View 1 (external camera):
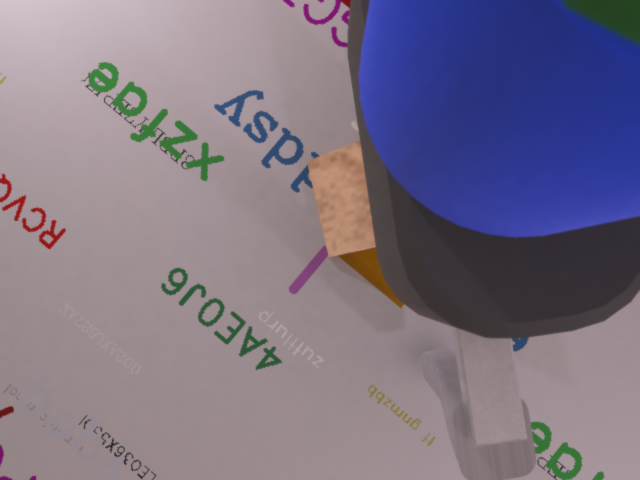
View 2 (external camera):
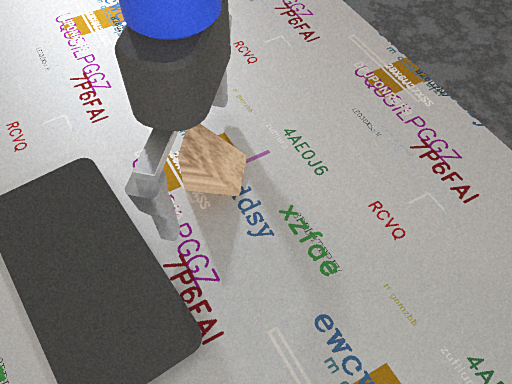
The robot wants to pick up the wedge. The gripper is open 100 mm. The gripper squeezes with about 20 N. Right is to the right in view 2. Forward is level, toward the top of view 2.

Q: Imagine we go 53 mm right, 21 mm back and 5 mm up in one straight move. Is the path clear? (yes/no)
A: yes
